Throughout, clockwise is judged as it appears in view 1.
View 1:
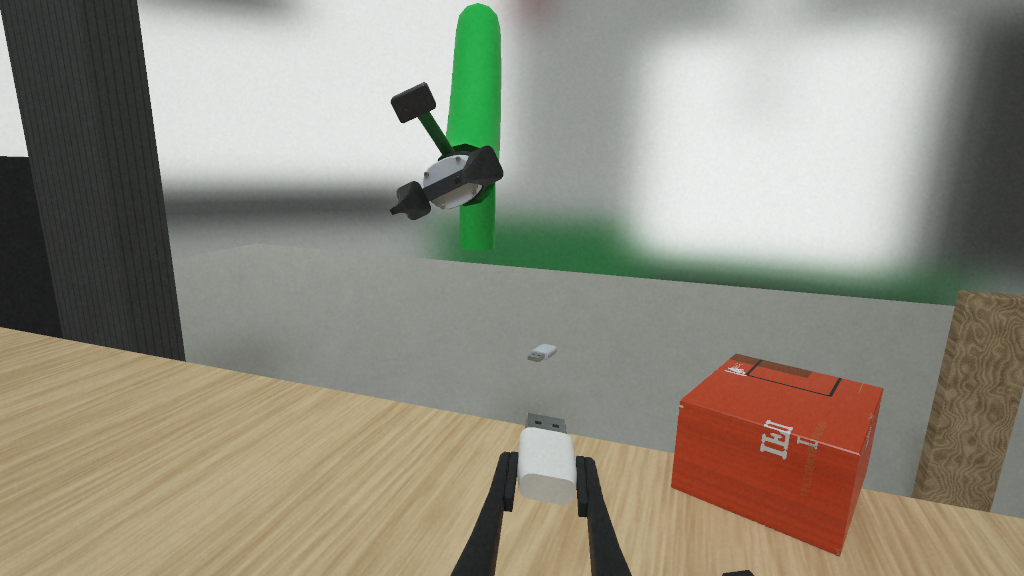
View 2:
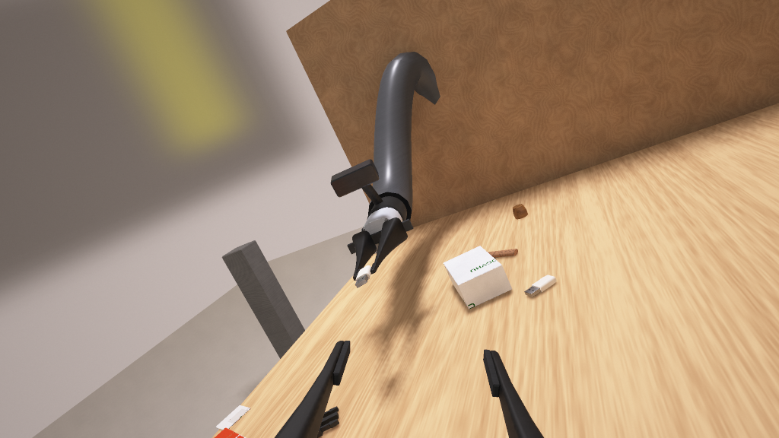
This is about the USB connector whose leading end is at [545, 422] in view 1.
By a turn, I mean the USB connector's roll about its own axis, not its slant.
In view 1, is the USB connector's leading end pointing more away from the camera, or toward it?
away
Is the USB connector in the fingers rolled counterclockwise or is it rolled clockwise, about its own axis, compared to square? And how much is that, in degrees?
clockwise, 9 degrees
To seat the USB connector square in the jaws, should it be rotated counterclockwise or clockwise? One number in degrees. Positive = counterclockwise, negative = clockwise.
9
